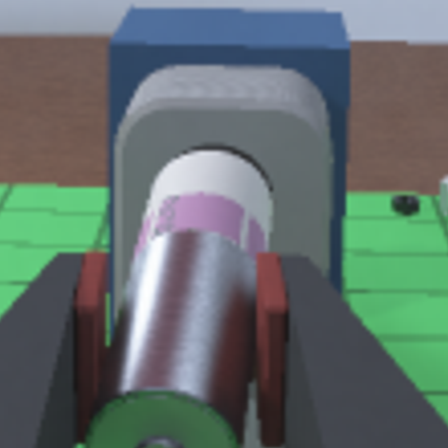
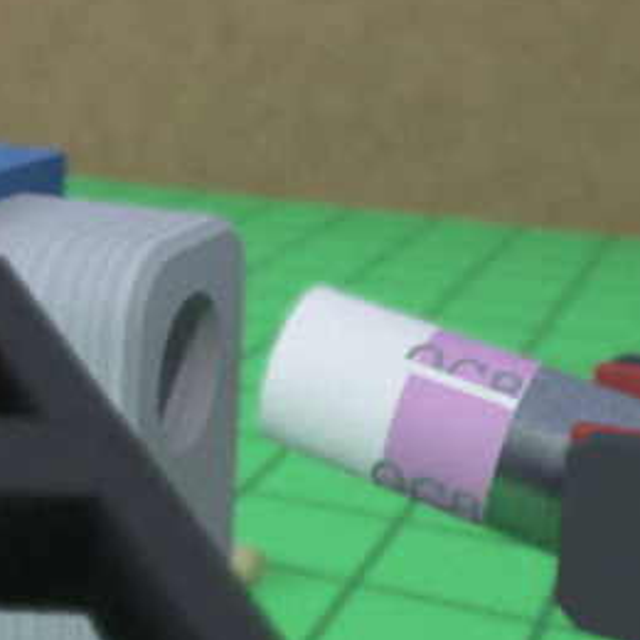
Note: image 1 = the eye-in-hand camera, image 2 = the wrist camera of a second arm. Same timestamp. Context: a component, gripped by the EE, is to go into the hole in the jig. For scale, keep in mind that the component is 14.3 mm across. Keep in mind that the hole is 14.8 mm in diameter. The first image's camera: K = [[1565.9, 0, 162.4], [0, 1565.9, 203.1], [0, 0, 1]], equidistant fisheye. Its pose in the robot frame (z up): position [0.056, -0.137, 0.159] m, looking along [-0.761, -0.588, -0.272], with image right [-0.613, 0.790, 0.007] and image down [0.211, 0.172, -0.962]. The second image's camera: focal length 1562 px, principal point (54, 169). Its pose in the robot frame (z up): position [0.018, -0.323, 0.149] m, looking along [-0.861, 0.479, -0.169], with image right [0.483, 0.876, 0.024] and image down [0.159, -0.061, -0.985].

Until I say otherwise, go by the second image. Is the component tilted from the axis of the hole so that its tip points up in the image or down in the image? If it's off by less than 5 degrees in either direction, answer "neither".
up
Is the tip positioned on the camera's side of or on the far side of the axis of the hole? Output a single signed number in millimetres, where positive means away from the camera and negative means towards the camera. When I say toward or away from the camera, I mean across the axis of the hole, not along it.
-1
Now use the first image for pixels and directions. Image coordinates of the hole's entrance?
(214, 202)
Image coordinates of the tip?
(211, 204)
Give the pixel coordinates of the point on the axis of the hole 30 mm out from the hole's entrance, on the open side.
(202, 279)
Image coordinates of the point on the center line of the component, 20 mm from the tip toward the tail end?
(194, 289)
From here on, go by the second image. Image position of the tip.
(292, 362)
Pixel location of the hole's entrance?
(190, 372)
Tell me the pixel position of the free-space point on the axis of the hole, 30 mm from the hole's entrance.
(531, 429)
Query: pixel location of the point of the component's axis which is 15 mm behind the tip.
(457, 425)
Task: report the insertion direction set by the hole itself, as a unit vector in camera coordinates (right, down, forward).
[-0.89, -0.10, 0.45]
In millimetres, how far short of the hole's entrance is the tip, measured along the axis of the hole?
9 mm
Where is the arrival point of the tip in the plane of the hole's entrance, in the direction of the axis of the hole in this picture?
(191, 346)
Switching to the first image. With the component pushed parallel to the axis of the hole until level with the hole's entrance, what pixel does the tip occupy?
(214, 183)
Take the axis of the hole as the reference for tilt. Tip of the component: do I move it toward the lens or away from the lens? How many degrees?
Away from the lens, 11°
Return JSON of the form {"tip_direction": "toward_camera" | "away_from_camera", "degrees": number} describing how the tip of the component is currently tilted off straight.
{"tip_direction": "toward_camera", "degrees": 11}
